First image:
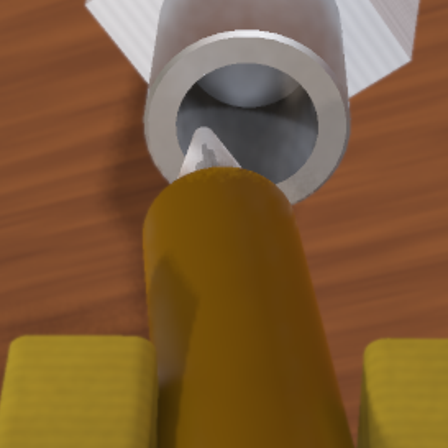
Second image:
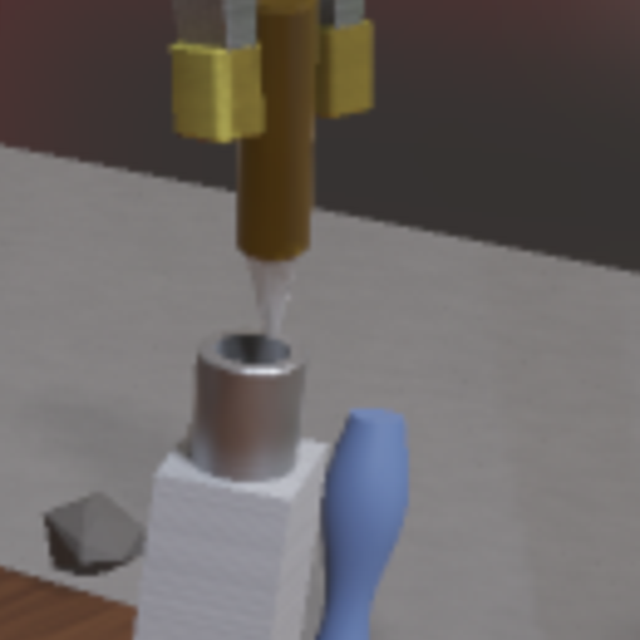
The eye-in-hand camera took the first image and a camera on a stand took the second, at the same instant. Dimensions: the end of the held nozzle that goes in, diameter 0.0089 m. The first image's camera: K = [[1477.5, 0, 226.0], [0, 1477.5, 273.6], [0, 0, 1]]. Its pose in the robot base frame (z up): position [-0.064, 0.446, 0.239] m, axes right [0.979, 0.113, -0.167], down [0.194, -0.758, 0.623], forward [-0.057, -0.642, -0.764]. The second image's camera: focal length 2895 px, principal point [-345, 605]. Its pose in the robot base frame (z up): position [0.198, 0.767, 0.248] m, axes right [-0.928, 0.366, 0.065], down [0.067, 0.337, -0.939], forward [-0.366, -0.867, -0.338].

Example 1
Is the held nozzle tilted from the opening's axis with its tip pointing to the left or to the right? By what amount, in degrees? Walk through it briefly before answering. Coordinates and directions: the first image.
Tip at [203, 136]
30 mm back along its center line: [234, 326]
If it were straight, that would be at [188, 337]
The difference has a component of 46.1 px to the right
At about 14.33 px/mm, that's 46.1 / 14.33 = 3.2 mm
Its tail end leans asin(3.2 / 30) = 6° that way, so its tip points to the left
Final answer: Left, 6 degrees
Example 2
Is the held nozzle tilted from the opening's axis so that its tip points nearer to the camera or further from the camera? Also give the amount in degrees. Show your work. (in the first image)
Tip at [203, 136]
30 mm back along its center line: [234, 326]
If it were straight, that would be at [188, 337]
The difference has a component of 12.4 px nearer to the camera
At about 11.67 px/mm, that's 12.4 / 11.67 = 1.1 mm
Its tail end leans asin(1.1 / 30) = 2° that way, so its tip points further from the camera
Final answer: Further, 2 degrees
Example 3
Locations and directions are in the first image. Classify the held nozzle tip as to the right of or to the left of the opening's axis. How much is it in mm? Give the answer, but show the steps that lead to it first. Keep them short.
Tip at [203, 136], opening at [247, 127]
Gap along the axis ≈ 1.3 mm
Pushed straight in, it lands at [204, 129]
Its miss has a component of 42.7 px to the left
Scale that way ≈ 11.42 px/mm
Offset = 42.7 / 11.42 = 3.7 mm
Final answer: Left, 3.7 mm
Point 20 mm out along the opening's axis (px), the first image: [243, 250]
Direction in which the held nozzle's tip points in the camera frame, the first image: [-0.09, -0.52, 0.85]
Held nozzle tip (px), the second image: [270, 337]
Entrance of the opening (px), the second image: [252, 349]
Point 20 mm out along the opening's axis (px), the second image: [263, 236]
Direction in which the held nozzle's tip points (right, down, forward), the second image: [0.09, 0.83, 0.55]
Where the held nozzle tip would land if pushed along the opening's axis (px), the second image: [269, 344]
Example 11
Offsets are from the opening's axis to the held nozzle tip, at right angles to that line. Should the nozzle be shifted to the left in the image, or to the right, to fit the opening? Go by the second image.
It should be shifted to the left.
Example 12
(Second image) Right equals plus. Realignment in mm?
-2.7 mm
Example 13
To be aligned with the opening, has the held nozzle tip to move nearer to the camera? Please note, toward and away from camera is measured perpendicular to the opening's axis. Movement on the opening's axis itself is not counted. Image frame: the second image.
Yes
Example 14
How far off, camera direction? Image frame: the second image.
2.6 mm too far from the camera.
